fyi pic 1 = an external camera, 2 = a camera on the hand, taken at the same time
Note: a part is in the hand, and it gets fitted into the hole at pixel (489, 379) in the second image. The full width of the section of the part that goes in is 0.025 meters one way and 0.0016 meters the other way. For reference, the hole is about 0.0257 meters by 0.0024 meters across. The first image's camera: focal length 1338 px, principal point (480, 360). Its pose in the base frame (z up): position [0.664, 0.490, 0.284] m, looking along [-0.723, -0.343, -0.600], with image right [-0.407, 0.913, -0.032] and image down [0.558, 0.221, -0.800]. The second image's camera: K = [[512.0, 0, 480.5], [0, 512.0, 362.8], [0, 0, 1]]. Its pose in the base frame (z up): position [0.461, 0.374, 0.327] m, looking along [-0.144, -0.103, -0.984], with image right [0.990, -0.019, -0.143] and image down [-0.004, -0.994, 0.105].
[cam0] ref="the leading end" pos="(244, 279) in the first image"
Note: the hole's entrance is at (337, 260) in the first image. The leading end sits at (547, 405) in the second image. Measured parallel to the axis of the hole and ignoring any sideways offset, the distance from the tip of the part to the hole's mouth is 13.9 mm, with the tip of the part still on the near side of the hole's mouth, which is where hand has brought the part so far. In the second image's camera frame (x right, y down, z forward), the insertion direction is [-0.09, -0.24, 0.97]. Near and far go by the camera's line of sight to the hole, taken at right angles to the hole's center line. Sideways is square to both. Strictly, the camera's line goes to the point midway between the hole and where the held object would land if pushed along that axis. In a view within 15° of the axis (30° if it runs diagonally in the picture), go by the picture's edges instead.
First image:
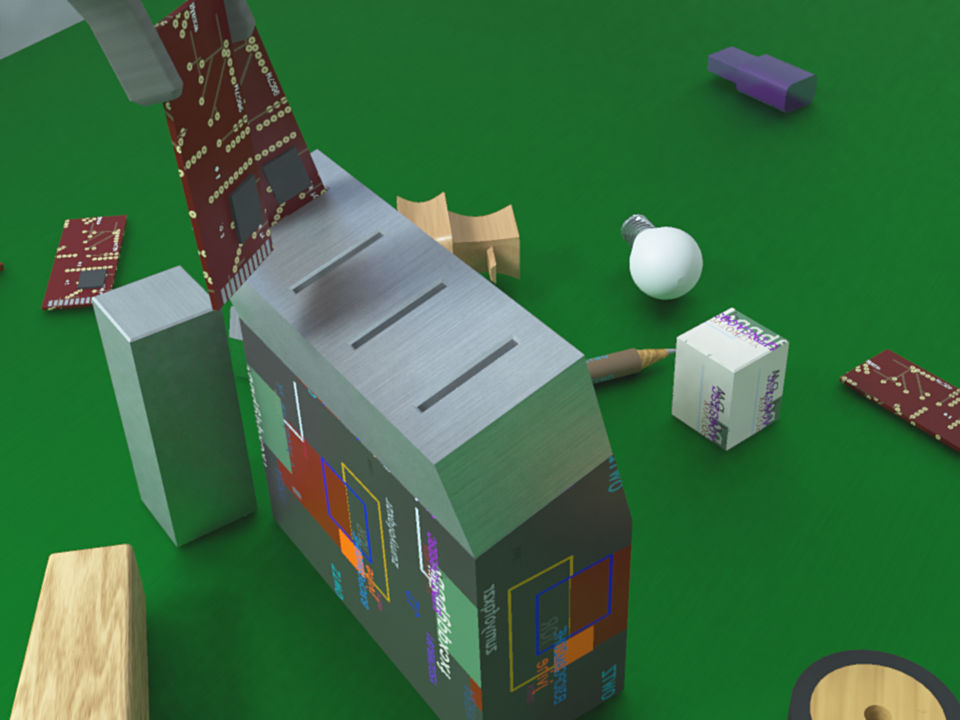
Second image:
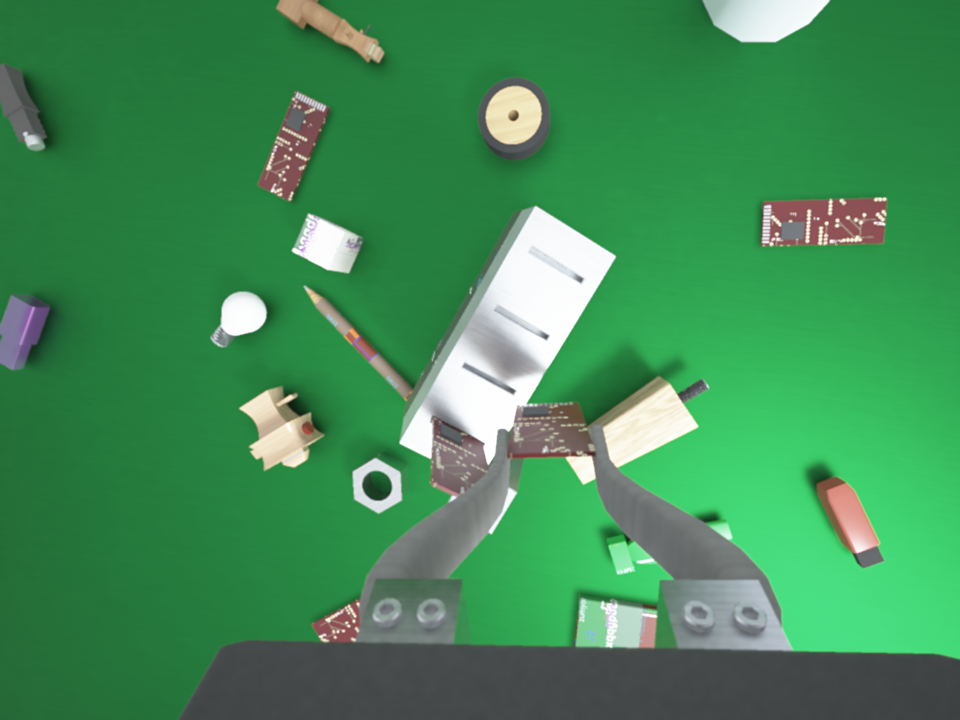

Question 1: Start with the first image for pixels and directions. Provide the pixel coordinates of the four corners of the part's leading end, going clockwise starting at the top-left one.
(267, 249), (273, 250), (218, 311), (212, 310)
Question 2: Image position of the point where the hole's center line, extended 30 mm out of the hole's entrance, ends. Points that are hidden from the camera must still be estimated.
(294, 162)
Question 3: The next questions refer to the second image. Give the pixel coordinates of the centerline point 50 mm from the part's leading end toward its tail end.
(549, 440)
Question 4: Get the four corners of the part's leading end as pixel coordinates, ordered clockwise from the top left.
(516, 404), (578, 402), (578, 406), (516, 408)
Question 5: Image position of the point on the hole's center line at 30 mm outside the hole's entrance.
(497, 400)
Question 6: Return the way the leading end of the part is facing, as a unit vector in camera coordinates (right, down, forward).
[0.11, -0.14, 0.98]
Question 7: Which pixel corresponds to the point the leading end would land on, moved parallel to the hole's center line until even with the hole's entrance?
(540, 395)
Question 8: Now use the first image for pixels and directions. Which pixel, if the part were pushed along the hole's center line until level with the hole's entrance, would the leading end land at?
(266, 322)
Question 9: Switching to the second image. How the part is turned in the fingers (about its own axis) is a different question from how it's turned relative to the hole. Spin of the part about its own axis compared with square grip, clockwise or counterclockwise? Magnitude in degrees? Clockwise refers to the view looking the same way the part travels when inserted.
0 deg
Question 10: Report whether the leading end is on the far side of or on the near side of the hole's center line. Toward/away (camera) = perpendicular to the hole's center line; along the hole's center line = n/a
far side
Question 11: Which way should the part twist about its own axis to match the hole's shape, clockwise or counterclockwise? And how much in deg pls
clockwise, 34 deg
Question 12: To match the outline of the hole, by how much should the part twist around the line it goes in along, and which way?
Clockwise, 34°.
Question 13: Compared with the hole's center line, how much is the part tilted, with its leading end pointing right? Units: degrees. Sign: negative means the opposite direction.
+7
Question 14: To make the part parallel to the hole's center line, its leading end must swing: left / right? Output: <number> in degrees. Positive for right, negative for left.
-7
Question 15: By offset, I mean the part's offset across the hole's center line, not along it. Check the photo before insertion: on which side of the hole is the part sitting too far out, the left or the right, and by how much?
The right, 16 mm
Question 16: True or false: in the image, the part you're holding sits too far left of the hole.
False
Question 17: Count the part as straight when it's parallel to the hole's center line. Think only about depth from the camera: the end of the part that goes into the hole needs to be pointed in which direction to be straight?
Toward the camera
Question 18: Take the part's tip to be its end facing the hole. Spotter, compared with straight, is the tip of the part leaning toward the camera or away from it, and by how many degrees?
Away from the camera, 11°
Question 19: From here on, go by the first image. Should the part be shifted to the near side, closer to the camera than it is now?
No
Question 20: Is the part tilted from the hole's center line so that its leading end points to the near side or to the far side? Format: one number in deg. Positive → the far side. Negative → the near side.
-4
